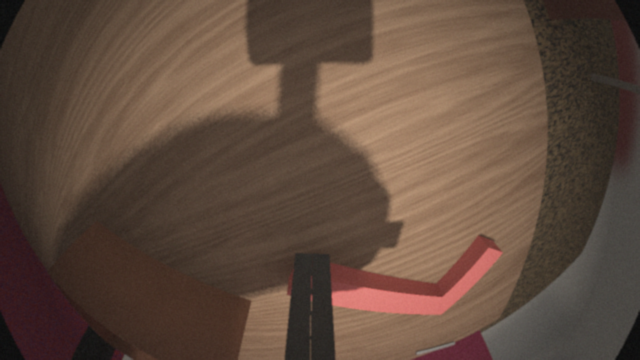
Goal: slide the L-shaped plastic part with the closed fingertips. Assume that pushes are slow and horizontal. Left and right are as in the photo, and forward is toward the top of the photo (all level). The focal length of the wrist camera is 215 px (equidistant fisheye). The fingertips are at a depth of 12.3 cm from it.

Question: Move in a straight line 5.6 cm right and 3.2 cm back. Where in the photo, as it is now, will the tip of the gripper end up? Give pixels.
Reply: (390, 285)

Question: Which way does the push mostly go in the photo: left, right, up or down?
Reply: right

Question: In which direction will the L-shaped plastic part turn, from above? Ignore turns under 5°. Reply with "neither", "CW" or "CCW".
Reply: neither

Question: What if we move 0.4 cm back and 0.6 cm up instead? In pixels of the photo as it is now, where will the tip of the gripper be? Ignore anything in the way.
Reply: (311, 270)
